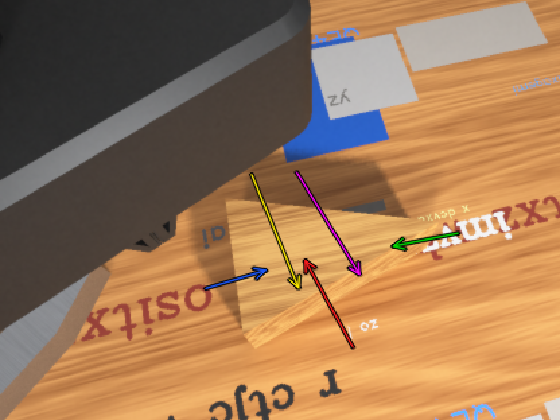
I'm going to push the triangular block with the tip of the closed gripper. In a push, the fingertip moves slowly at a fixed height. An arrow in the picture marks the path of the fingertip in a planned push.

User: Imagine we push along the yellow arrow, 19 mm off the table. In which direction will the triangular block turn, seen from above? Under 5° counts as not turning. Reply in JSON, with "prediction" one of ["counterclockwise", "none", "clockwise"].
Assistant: {"prediction": "counterclockwise"}

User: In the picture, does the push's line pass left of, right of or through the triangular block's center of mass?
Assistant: Left of it

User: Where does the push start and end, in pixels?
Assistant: From (251, 174) to (298, 287)
